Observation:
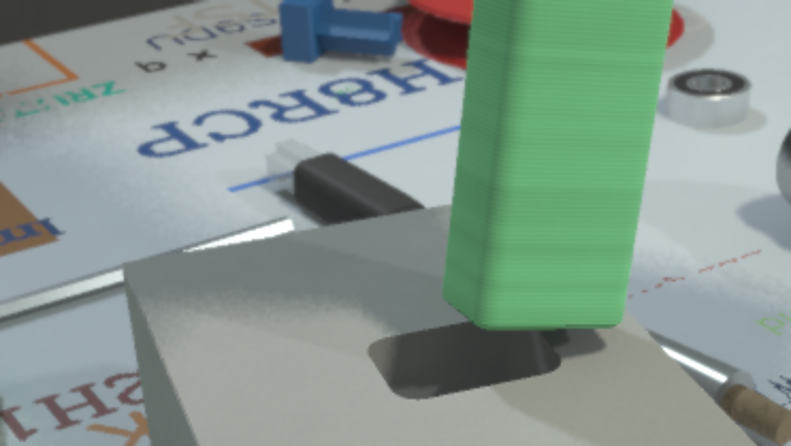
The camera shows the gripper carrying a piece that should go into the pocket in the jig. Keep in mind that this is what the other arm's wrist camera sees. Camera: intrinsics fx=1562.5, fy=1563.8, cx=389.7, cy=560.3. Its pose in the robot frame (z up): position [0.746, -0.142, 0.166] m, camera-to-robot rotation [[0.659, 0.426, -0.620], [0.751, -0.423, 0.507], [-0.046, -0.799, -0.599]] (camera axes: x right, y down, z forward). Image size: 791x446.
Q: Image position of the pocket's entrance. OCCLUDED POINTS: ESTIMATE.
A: (463,355)

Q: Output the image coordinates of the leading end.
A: (530,313)

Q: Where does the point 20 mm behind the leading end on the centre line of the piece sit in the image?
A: (549,173)

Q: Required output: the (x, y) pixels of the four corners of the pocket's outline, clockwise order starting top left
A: (360,342), (521,310), (570,369), (400,404)

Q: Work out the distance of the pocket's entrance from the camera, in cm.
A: 22.8 cm

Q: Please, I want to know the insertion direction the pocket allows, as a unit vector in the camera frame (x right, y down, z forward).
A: [0.05, 0.80, 0.60]

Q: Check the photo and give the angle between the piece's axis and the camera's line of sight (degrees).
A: 74.7

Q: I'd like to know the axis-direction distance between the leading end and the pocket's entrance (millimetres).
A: 5.1

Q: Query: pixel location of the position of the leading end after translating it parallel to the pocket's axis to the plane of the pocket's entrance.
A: (530,345)

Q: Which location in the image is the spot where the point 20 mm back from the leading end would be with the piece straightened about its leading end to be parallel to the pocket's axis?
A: (531,181)

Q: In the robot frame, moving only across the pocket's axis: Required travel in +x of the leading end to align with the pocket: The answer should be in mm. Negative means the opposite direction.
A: -4.8

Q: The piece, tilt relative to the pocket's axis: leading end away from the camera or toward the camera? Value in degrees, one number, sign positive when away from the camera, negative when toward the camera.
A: -12.4

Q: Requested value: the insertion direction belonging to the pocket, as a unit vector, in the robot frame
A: [0.00, 0.00, -1.00]

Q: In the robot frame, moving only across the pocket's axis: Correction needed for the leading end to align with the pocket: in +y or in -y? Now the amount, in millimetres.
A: 8.9 mm -y

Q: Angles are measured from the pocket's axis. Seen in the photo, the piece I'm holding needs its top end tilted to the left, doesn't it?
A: Yes

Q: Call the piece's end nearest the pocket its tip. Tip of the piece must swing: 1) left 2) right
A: 2

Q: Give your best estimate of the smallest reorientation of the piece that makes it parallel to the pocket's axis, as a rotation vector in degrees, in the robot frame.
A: [14, 4, 0]

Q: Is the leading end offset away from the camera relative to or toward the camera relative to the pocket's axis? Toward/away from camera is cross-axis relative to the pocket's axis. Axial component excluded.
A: Away

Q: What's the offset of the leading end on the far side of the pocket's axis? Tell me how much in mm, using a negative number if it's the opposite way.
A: 2.8

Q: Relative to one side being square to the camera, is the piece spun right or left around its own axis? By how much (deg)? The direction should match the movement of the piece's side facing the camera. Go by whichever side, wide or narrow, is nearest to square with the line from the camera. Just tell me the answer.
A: 26.8 degrees right
